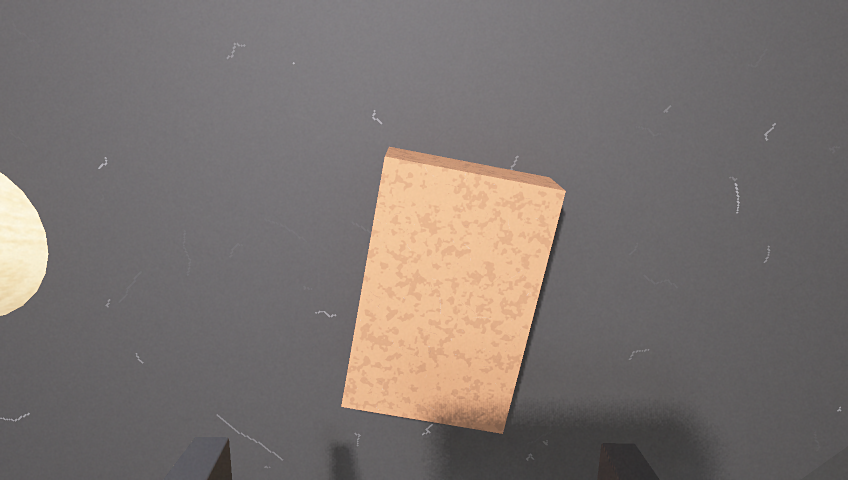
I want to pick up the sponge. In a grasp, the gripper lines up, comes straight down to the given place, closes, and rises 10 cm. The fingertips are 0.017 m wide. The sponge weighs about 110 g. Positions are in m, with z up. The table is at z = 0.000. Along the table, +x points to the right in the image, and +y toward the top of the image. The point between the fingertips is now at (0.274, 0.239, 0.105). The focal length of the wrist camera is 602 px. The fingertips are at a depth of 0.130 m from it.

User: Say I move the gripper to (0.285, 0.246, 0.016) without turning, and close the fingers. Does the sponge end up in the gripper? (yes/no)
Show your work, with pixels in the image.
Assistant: Open fingertips: (335, 293) and (557, 296)
Their height above the table: 0.016 m
Way in: clear.
The fingers overlap it by 0.009 m from their tips.
Width at the pads: 0.062 m
Once gripped, the pads press on it about 10° from head-on.
Weight: about 110 g
Center of mass: (446, 291), 0.000 m horizontally from the middle of where it's gripped
The pads can hold that.
Answer: yes
